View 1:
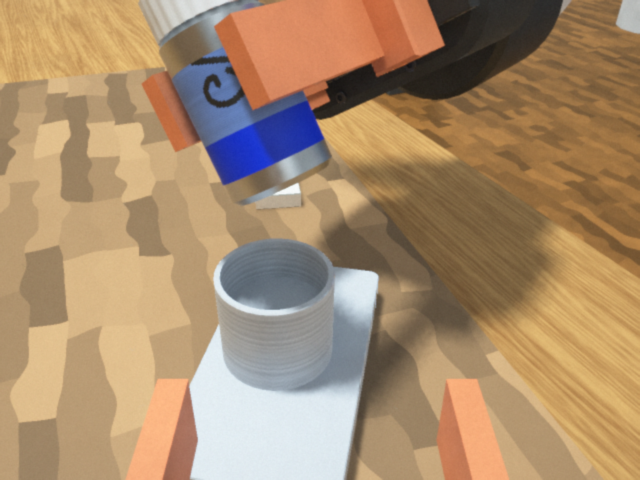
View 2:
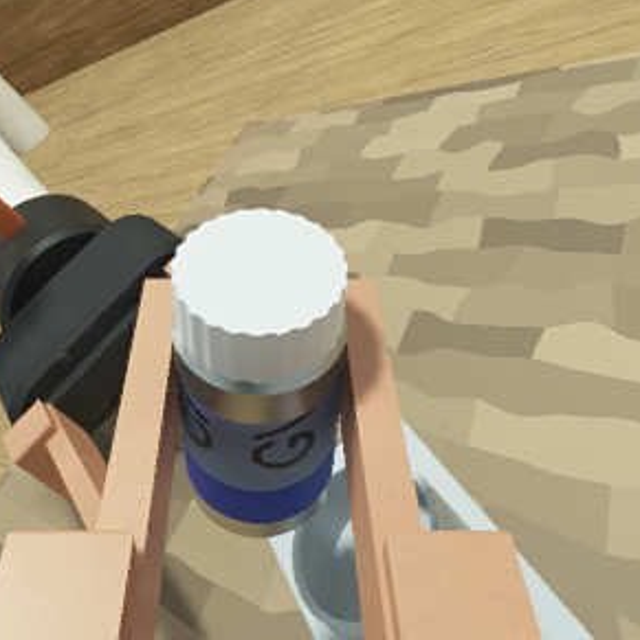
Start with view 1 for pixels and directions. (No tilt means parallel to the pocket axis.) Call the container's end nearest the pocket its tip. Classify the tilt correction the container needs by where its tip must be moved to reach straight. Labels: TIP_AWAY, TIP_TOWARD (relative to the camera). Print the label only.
TIP_AWAY
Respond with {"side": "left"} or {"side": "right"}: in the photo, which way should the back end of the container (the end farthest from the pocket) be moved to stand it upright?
{"side": "right"}
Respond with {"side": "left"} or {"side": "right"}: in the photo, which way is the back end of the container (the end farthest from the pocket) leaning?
{"side": "left"}
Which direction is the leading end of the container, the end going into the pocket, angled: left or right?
right
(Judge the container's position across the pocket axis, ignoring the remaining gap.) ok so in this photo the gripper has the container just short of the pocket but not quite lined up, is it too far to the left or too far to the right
too far to the right
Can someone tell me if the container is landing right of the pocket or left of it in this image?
It's landing right of it.
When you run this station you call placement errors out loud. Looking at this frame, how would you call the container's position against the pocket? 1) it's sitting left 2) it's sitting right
2
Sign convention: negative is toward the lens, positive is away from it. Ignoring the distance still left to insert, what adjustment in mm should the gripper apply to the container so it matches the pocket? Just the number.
3.6
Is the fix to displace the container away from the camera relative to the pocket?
Yes
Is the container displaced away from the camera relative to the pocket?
No
